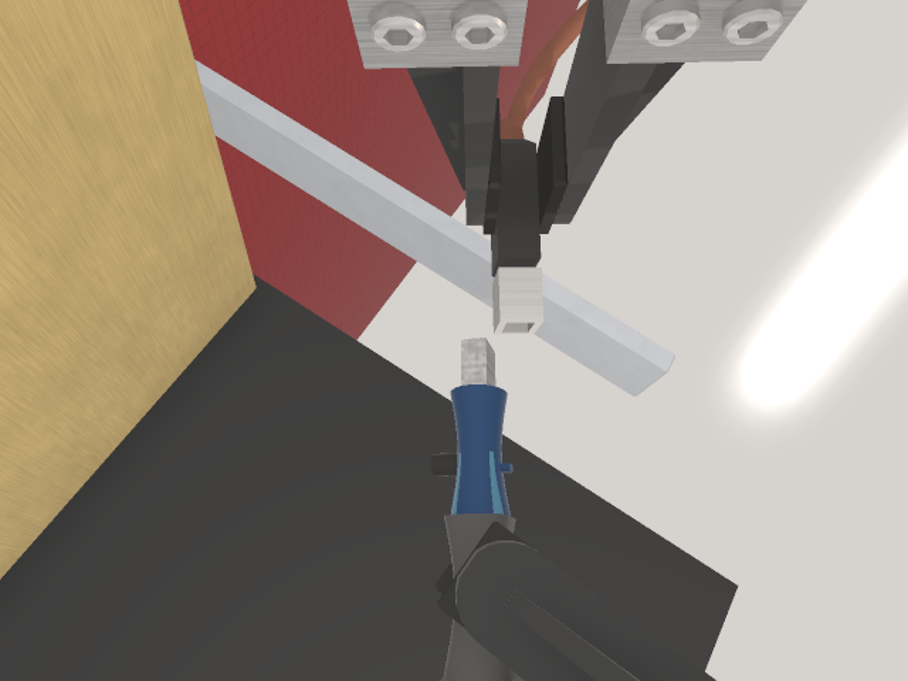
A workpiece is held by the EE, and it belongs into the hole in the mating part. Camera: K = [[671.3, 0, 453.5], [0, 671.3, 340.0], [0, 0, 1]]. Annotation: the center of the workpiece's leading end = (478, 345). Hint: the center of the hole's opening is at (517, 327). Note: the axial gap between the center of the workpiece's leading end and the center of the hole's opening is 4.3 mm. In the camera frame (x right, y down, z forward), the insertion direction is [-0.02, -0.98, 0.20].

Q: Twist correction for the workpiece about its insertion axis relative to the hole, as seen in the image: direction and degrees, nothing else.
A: clockwise 17°

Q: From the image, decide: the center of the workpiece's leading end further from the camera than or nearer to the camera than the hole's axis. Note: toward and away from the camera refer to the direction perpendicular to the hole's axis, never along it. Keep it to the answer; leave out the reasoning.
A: nearer

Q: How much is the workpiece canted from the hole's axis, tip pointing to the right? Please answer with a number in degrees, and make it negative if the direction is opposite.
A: 0

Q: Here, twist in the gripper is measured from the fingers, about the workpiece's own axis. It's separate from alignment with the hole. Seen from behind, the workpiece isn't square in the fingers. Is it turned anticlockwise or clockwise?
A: anticlockwise

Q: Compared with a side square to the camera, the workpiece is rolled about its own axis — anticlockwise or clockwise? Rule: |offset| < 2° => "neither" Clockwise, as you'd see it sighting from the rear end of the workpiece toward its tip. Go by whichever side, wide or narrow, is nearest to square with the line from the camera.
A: anticlockwise

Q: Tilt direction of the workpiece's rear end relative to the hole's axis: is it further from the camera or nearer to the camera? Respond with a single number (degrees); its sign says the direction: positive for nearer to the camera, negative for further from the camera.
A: 9

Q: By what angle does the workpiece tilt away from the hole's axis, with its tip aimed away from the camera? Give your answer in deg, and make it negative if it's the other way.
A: 9
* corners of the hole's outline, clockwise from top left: (506, 322), (535, 322), (527, 332), (501, 332)
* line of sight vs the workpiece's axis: 71°
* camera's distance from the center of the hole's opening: 13.6 cm
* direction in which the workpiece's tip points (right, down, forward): [0.00, -0.94, 0.34]
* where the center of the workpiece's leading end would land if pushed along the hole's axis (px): (477, 323)
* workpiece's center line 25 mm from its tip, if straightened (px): (481, 476)
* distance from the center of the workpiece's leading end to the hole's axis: 9 mm
